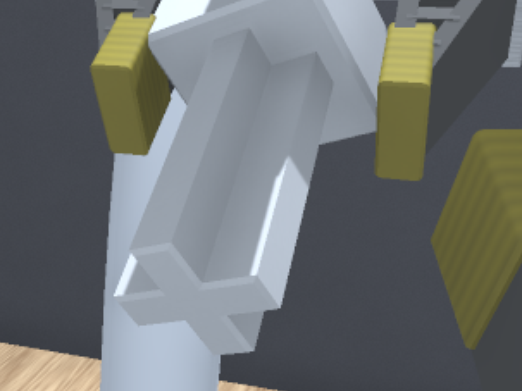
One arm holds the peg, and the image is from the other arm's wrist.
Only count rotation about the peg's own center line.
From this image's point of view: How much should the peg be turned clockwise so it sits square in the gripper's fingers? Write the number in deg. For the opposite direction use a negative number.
23.6
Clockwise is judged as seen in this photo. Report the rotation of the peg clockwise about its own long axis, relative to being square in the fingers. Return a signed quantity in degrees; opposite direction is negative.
-23.6
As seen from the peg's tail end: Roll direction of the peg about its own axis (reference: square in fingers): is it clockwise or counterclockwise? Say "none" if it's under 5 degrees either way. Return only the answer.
Clockwise
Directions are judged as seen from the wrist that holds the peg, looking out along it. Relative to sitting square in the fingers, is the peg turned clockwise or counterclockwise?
Clockwise
